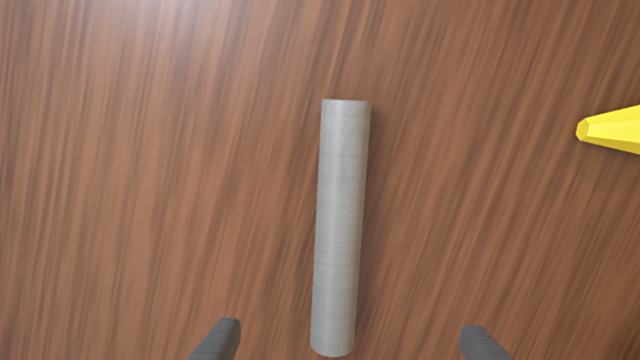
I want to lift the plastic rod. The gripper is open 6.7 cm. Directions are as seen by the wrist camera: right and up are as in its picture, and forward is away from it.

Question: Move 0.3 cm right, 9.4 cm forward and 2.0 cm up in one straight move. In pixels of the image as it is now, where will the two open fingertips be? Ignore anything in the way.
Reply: (279, 229) and (404, 232)

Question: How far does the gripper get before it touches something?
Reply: All the way

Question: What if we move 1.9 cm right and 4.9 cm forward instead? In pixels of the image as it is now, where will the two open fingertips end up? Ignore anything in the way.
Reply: (306, 288) and (465, 293)

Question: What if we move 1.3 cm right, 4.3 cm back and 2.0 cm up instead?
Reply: (265, 309) and (598, 319)
